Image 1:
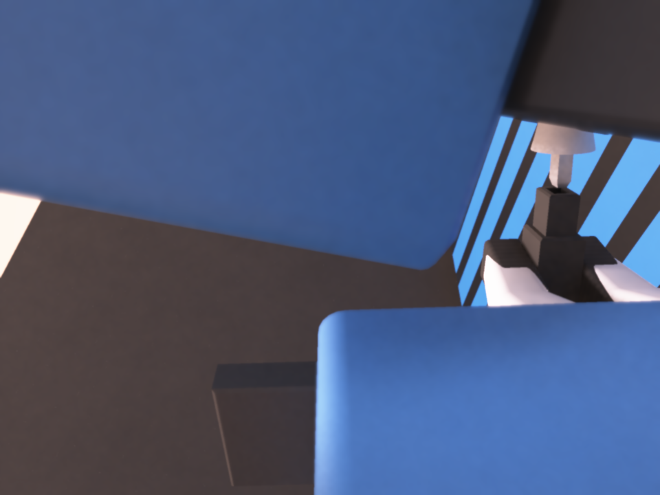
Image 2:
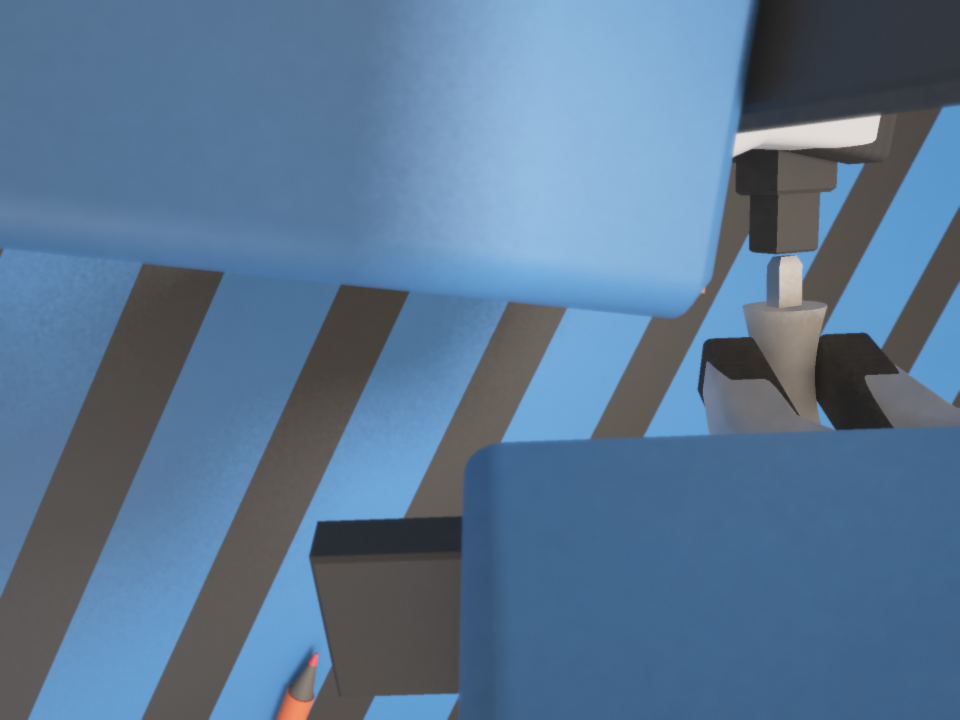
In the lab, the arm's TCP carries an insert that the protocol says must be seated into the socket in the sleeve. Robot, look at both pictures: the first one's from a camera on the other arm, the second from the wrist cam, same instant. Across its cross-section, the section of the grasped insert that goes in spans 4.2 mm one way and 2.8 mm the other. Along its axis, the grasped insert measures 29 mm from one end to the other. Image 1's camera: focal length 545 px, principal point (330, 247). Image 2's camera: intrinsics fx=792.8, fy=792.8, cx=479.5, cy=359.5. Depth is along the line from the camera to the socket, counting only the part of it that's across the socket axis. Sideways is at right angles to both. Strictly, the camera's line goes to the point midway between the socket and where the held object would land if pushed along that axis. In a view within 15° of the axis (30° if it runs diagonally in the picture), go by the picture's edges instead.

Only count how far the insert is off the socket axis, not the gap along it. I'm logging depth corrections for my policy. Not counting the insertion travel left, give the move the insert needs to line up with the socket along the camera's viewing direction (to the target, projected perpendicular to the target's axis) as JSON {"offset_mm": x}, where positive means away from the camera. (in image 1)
{"offset_mm": -0.9}
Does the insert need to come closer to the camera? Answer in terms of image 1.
Yes.
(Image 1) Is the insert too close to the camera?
No.
